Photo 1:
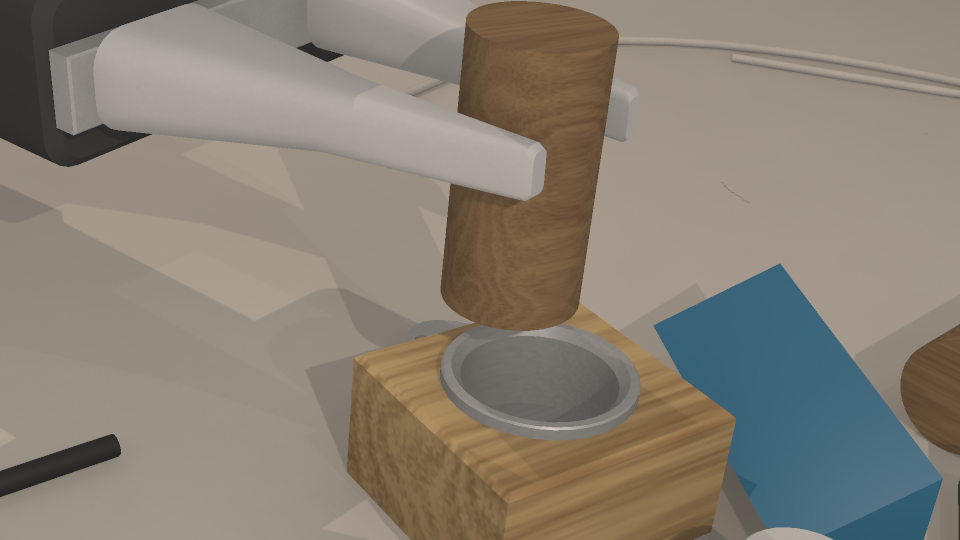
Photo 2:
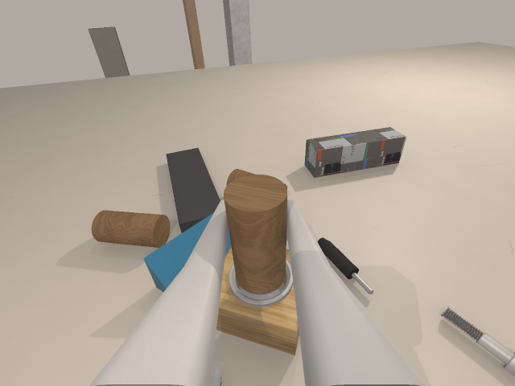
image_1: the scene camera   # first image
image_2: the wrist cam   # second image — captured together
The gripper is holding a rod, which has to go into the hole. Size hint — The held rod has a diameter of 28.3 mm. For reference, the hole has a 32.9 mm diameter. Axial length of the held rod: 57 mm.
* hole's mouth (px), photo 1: (541, 370)
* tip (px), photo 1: (509, 294)
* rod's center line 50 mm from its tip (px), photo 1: (538, 62)
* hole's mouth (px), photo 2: (260, 273)
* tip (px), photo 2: (260, 272)
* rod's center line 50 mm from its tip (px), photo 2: (256, 203)
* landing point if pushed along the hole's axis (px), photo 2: (261, 287)
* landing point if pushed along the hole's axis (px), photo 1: (502, 352)

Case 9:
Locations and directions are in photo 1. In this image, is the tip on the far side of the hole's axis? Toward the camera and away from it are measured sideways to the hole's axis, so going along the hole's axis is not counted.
yes

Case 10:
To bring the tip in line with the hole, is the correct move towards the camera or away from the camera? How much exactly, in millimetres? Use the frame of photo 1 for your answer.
towards, 4.6 mm

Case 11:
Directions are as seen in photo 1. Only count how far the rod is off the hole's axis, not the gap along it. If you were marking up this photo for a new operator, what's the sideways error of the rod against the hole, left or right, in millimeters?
Left, 8.3 mm
